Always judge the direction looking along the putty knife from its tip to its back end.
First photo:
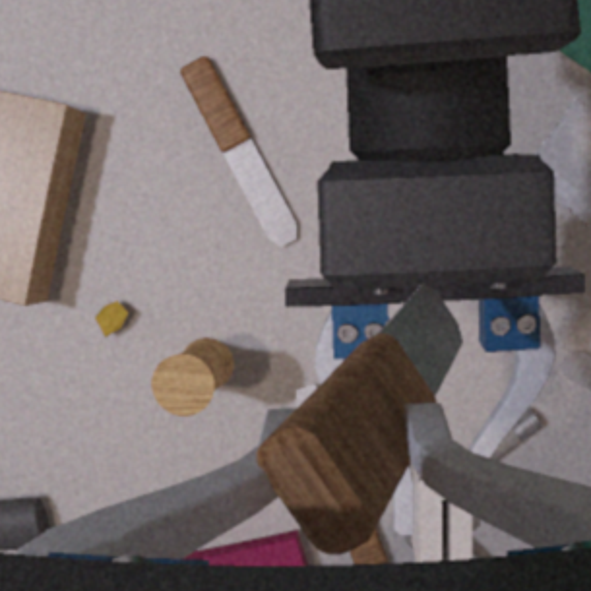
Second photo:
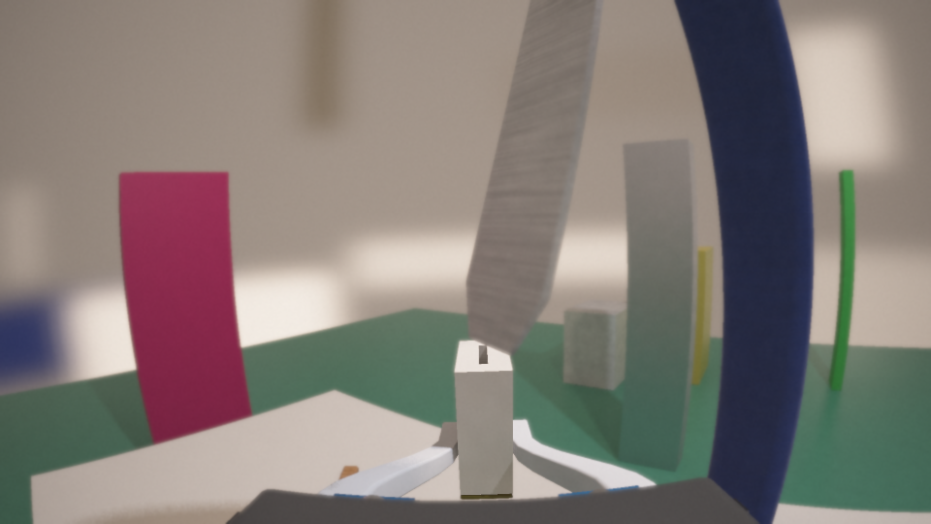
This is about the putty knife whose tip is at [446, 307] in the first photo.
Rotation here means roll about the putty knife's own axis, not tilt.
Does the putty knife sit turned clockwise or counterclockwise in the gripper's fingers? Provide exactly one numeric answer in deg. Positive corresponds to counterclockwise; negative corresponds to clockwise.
-33

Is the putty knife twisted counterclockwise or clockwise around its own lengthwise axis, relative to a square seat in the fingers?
Clockwise
